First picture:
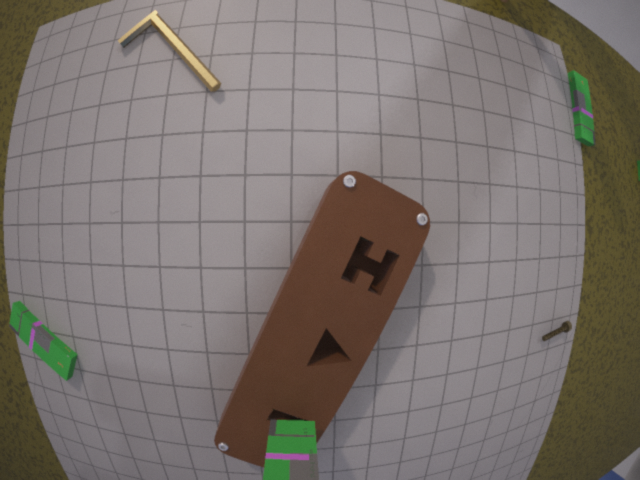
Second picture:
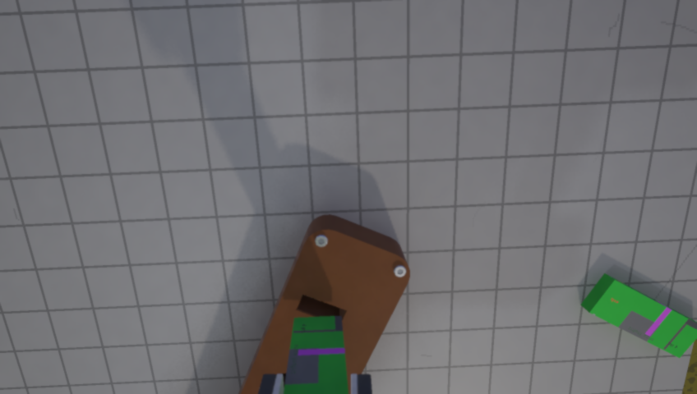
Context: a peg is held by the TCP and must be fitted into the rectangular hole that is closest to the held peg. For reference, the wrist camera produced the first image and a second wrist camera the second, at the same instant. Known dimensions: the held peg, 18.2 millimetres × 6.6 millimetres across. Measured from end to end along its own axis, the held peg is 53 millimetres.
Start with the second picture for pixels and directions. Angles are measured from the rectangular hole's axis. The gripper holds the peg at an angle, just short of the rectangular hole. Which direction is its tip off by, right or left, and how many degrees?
Left, 2 degrees
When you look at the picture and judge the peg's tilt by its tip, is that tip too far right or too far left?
The tip is too far left.
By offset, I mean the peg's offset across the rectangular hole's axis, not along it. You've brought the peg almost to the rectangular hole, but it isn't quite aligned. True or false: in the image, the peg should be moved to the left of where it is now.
False
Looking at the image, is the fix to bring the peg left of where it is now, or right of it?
The fix is to bring it right.
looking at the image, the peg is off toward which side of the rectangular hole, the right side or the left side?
the left side
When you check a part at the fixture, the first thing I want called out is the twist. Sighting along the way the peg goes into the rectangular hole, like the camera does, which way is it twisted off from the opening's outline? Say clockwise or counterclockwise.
counterclockwise
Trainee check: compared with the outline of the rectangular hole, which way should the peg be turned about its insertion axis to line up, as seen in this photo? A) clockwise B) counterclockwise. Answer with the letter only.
A
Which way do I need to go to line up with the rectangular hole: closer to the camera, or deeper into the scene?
Closer to the camera.
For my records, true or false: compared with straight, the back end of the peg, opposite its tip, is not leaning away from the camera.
True
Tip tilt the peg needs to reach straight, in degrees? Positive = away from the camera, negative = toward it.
-3°
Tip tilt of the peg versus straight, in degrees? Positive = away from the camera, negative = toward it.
+3°
